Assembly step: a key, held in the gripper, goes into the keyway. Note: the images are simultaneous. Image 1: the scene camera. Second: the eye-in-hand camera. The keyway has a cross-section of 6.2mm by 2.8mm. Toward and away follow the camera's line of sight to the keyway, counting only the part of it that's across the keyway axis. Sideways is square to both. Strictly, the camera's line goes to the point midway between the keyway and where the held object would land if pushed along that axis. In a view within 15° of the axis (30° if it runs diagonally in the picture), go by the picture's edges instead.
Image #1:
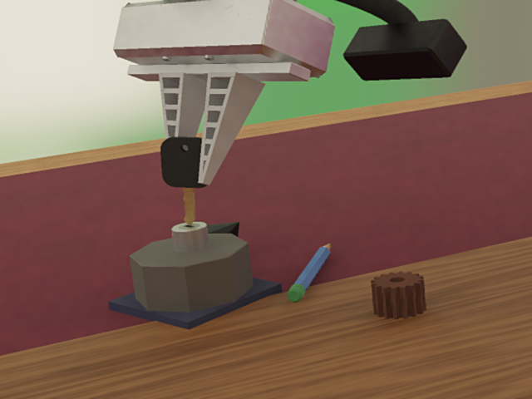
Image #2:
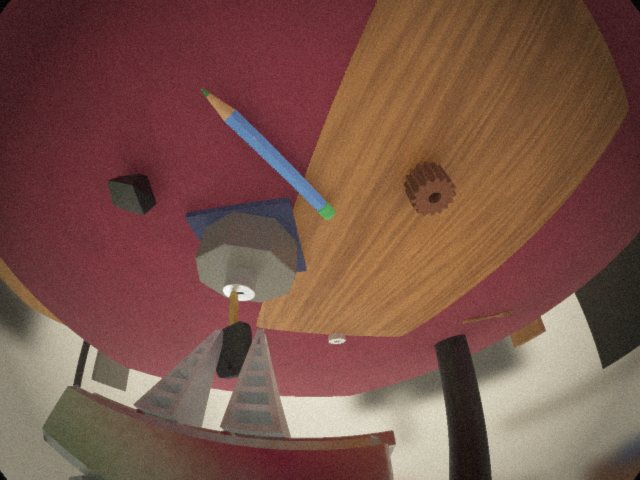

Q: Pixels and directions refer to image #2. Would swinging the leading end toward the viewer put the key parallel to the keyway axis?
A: Yes
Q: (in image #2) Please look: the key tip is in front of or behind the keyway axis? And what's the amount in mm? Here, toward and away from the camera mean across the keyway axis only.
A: 1 mm in front
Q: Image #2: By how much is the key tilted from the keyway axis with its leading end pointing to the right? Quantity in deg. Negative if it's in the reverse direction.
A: -6
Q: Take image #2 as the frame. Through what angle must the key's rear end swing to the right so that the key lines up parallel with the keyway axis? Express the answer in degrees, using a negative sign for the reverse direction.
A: -6
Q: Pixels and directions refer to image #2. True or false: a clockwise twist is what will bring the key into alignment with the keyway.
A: True
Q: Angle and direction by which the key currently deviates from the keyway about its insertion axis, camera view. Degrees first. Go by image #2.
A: 31° counterclockwise
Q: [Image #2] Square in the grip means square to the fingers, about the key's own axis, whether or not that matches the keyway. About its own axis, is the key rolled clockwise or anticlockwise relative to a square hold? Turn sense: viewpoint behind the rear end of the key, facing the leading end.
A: Anticlockwise
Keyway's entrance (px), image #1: [189, 226]
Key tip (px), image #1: [190, 224]
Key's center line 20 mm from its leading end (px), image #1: [187, 188]
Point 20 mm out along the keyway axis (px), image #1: [184, 190]
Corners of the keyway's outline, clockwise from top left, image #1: [183, 226], [187, 225], [194, 226], [190, 227]
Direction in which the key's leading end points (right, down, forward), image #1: [0.03, 0.95, 0.31]
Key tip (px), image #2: [233, 291]
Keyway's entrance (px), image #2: [238, 293]
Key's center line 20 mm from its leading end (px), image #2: [232, 324]
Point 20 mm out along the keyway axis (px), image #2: [234, 325]
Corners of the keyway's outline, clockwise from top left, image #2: [233, 292], [243, 291], [244, 294], [234, 294]
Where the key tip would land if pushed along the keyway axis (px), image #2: [233, 291]
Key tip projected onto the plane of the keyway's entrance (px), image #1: [190, 224]
